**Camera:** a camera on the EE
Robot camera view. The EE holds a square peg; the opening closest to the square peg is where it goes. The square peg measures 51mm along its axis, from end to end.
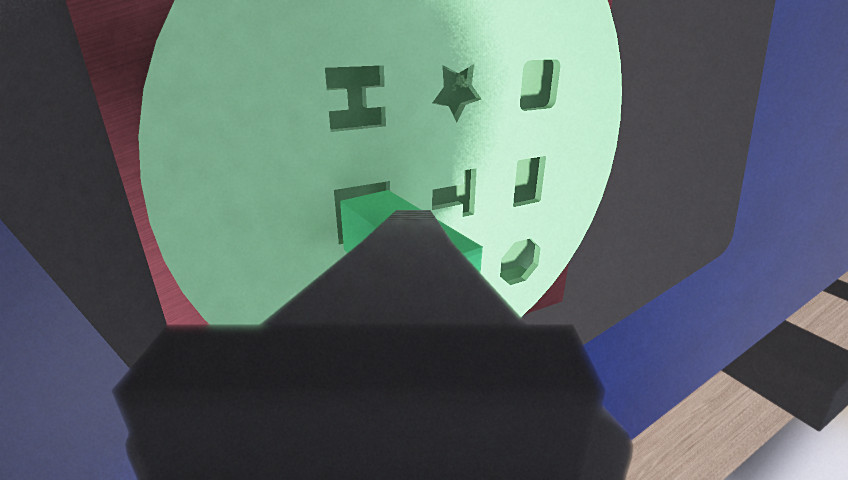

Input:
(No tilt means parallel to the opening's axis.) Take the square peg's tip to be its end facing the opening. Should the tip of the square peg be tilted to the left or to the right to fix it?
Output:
The tip should be tilted to the right.
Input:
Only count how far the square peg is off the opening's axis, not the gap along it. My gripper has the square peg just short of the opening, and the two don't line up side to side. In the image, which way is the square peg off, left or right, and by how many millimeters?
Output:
Left, 1.9 mm
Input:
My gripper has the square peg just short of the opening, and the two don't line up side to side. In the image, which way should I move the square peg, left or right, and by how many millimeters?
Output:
Right, 1.9 mm
